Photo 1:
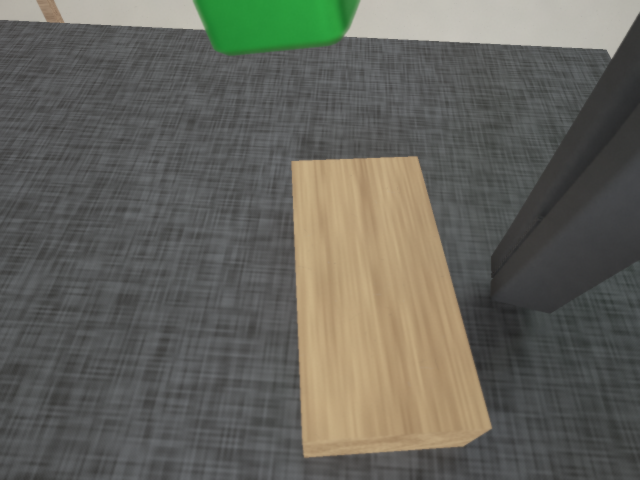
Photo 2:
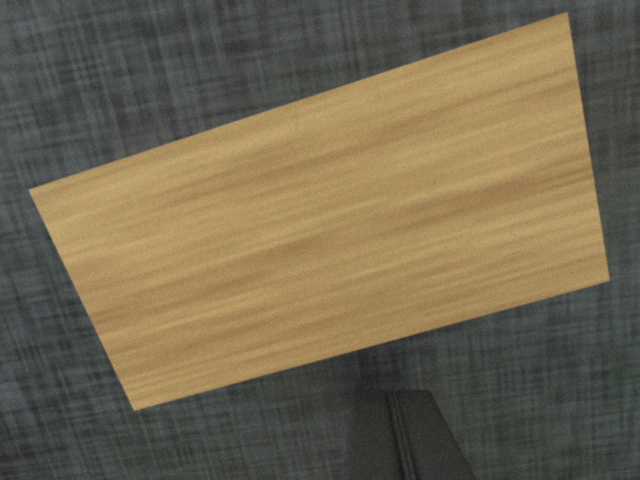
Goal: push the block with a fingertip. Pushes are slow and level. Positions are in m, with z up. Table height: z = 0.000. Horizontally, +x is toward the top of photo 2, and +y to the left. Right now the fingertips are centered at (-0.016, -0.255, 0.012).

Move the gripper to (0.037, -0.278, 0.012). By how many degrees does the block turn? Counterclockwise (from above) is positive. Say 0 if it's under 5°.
22
